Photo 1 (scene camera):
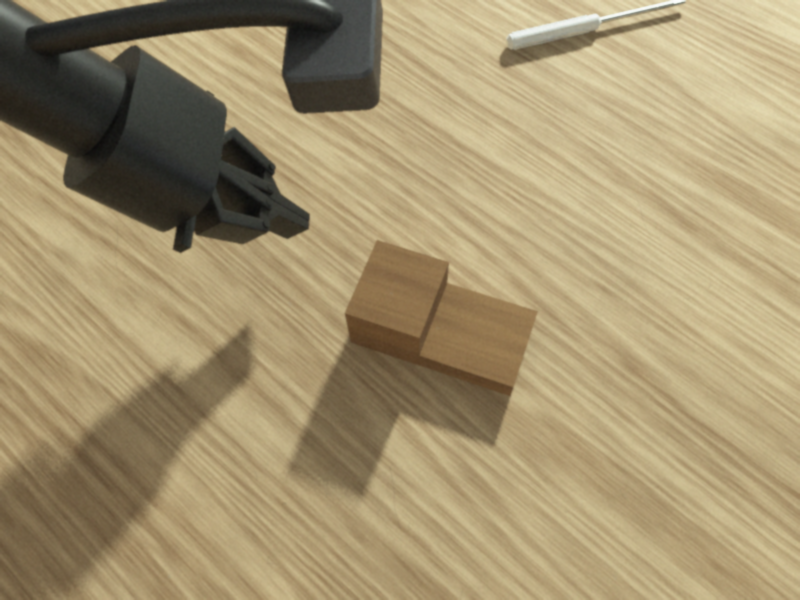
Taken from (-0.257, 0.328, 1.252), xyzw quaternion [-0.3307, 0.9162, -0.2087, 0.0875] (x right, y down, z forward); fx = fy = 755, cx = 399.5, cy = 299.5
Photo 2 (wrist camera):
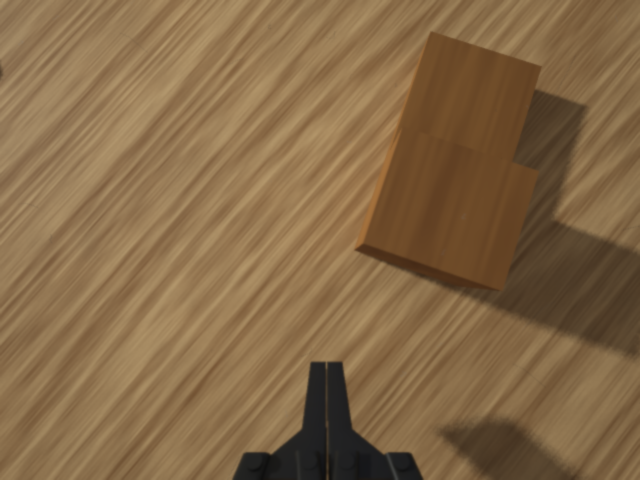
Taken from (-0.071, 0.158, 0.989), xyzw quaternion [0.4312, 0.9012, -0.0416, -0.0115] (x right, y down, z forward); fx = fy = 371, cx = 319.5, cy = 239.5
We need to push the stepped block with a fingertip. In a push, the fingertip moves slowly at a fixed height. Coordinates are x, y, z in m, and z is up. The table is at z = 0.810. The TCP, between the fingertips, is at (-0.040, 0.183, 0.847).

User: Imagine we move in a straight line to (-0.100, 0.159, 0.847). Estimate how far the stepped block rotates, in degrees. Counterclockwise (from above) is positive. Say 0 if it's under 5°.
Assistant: -12

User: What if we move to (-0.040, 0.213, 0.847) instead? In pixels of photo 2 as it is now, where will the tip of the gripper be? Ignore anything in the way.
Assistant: (389, 431)

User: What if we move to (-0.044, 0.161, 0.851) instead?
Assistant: (287, 333)
